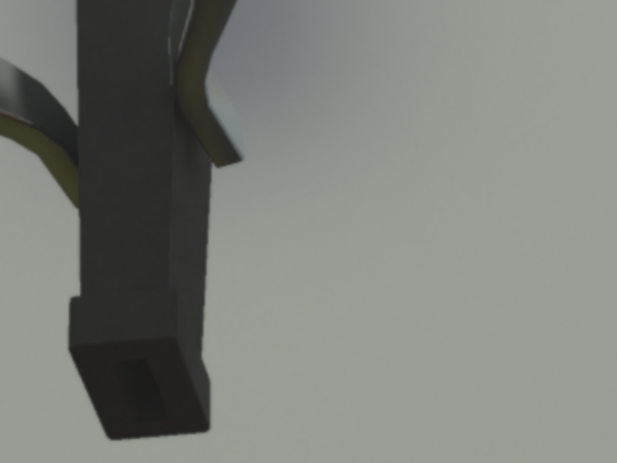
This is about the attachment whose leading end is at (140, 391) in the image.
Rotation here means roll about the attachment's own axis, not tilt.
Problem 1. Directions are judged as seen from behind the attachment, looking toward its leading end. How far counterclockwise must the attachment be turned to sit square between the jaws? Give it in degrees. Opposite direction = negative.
-11
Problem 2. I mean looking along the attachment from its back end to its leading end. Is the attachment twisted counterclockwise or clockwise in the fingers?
counterclockwise
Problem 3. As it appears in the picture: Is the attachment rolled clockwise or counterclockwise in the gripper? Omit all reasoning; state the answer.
clockwise
